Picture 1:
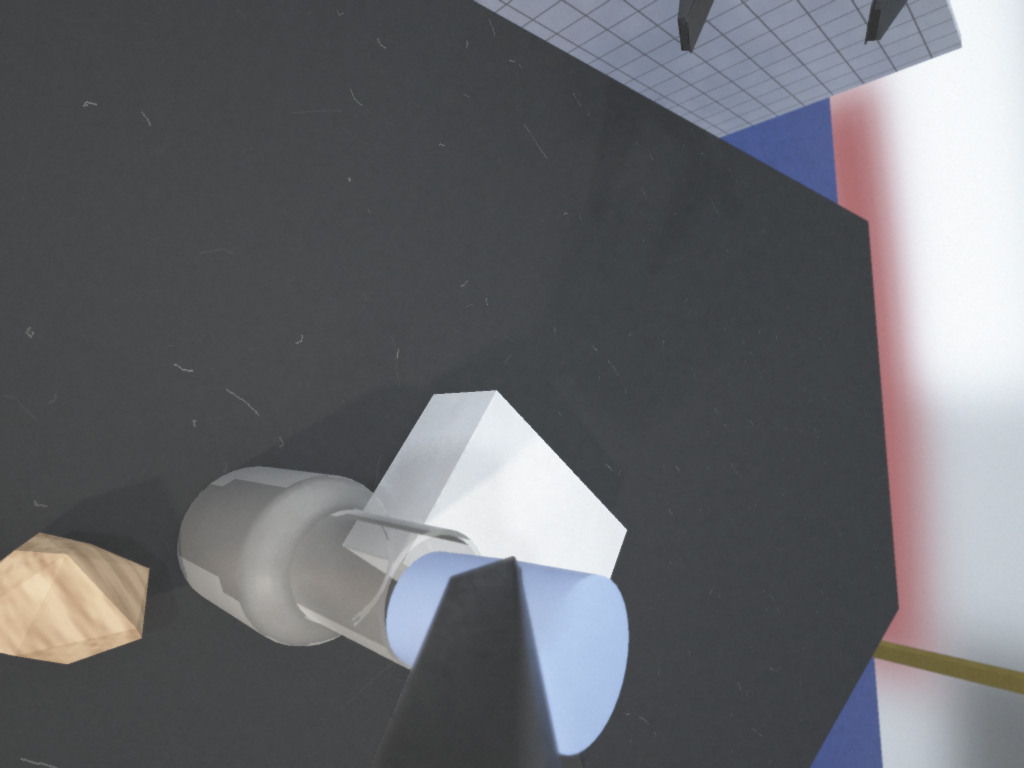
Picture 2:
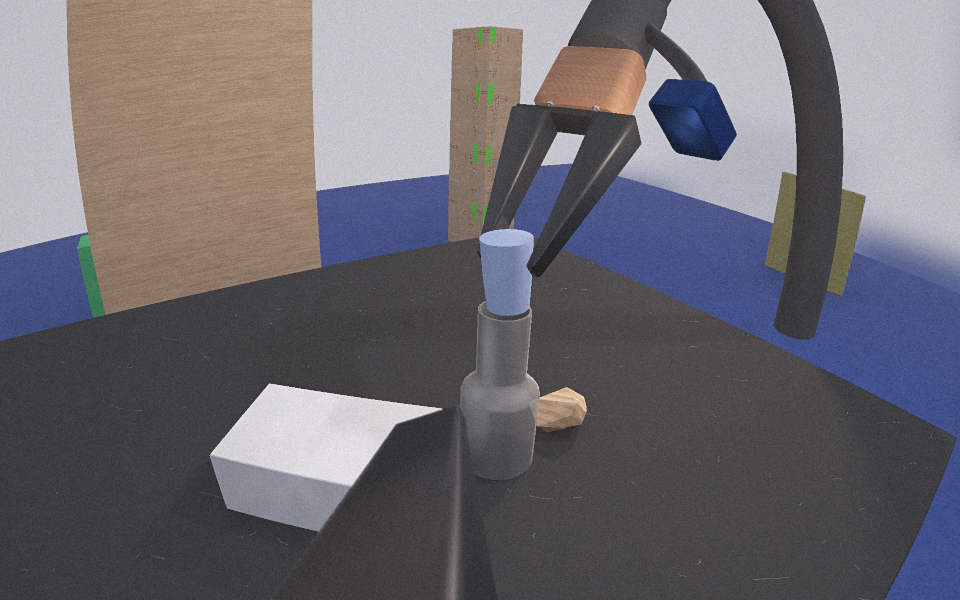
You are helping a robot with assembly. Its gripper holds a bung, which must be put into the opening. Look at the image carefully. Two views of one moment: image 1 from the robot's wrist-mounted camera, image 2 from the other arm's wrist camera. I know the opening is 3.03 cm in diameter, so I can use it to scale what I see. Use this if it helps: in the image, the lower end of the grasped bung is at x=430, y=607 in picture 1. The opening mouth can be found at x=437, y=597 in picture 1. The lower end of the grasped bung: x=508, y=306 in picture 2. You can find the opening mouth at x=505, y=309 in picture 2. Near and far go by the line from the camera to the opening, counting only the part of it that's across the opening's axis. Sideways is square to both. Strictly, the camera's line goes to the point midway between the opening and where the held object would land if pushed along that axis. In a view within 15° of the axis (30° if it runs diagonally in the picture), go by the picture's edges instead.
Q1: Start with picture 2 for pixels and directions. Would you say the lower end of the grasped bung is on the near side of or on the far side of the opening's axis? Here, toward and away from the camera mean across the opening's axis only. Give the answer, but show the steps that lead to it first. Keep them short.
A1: Picture 2: leading end at x=508, y=306, opening at x=505, y=309
Picture 1: leading end at x=430, y=607, opening at x=437, y=597
Let g be the gap along the axis, d the offset away from picture 2's camera, and s the offset to the right in picture 2
s ≈ 1.8 mm
In picture 2 it looks 2.2 mm out along the axis: 0.91 g + 0.42 d = 2.2
In picture 1 it looks 2.4 mm across the axis (down is positive): 0.99 d - 0.11 s = 2.4
Solving: g = 1.2 mm, d = 2.6 mm
Final answer: far side
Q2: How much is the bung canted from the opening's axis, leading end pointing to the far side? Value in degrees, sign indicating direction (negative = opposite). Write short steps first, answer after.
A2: If it were straight, the bung would be seen about 65° from end-on
It's seen about 64° from end-on
Its back end leans 65 - 64 = 1° to the near side, so its leading end points to the far side
Final answer: 1
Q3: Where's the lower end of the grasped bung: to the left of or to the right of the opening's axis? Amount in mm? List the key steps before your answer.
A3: Leading end at x=508, y=306, opening at x=505, y=309
Gap along the axis ≈ 1.2 mm
Pushed straight in, it lands at x=508, y=307
Its miss has a component of 2.9 px right
Scale that way ≈ 1.63 px/mm
Offset = 2.9 / 1.63 = 1.8 mm
Final answer: 1.8 mm right
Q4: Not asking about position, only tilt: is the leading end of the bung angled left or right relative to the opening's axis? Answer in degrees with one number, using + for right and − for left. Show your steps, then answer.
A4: Leading end at x=508, y=306
30 mm back along its center line: x=507, y=260
If it were straight, that would be at x=510, y=260
The difference has a component of 3.8 px left
At about 1.69 px/mm, that's 3.8 / 1.69 = 2.2 mm
Its back end leans asin(2.2 / 30) = 4° that way, so its leading end points right
Final answer: 4
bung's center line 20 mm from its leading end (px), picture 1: x=492, y=628
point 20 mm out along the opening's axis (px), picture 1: x=493, y=617
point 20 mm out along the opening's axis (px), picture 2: x=506, y=279
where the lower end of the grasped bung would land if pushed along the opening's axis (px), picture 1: x=427, y=606
